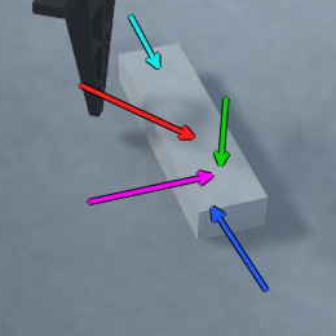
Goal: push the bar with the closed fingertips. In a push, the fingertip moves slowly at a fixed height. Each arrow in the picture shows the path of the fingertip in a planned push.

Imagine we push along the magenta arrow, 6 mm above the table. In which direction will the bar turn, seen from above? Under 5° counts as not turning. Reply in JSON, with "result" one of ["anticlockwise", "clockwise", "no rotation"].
{"result": "anticlockwise"}
